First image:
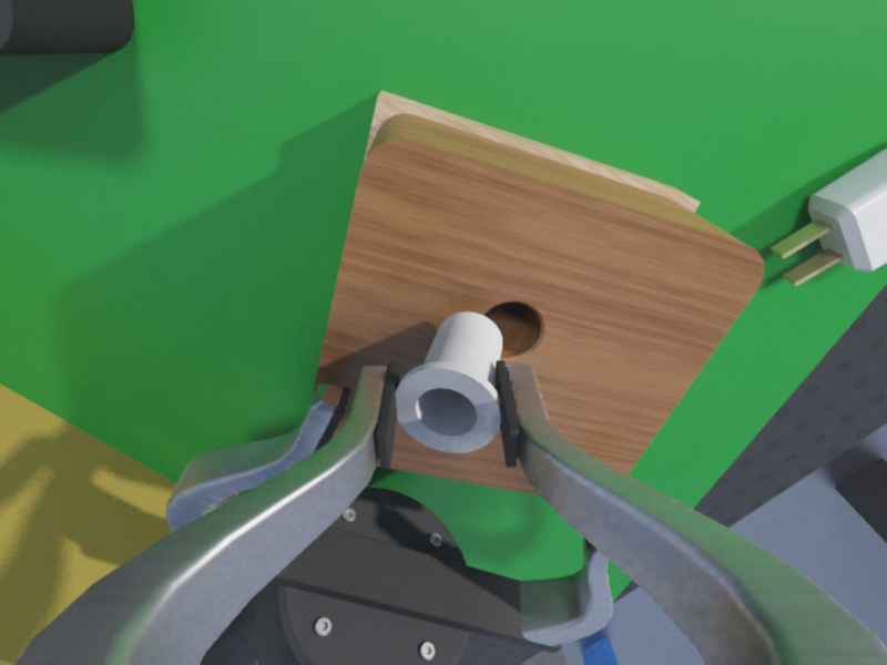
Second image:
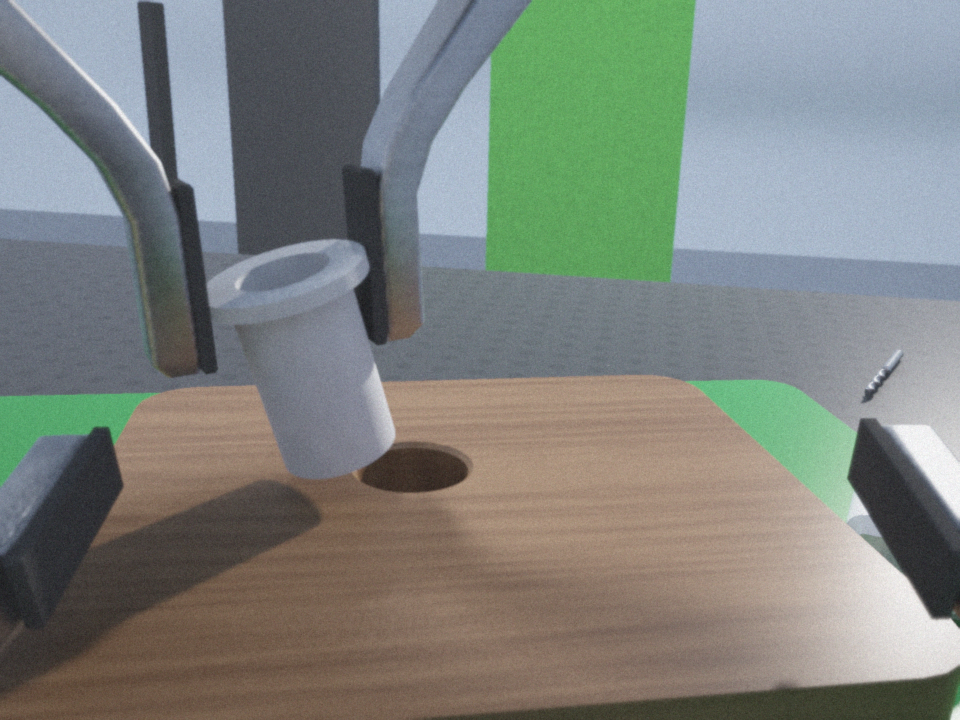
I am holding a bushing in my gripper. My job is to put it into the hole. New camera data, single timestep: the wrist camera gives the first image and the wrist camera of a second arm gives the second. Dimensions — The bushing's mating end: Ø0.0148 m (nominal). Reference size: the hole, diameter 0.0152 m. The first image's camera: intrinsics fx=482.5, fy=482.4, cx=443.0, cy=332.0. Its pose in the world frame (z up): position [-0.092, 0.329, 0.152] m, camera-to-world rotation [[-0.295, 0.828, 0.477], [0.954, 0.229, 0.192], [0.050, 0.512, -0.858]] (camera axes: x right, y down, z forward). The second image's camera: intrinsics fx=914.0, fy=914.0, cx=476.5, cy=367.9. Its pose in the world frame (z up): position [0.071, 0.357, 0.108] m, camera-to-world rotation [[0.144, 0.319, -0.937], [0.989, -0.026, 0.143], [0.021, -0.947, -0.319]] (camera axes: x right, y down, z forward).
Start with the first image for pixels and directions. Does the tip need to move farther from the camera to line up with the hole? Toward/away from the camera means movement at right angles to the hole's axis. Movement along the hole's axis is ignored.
Yes

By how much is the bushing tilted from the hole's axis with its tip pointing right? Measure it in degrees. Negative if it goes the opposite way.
15

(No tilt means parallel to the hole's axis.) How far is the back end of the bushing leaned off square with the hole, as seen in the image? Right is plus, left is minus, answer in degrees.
-15°

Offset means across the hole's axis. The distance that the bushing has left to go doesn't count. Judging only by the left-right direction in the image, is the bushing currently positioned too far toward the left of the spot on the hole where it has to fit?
Yes
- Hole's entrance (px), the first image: (509, 332)
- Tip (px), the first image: (469, 340)
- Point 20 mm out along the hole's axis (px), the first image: (526, 383)
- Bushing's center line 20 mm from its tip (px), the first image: (451, 396)
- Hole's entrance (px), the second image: (412, 465)
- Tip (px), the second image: (339, 445)
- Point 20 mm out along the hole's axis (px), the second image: (412, 323)
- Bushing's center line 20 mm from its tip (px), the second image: (294, 307)
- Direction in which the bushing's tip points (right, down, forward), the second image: [0.21, 0.87, 0.44]
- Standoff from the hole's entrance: 4.3 mm
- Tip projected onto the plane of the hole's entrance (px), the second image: (340, 475)
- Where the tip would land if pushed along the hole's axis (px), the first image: (467, 330)

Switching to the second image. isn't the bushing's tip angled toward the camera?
no
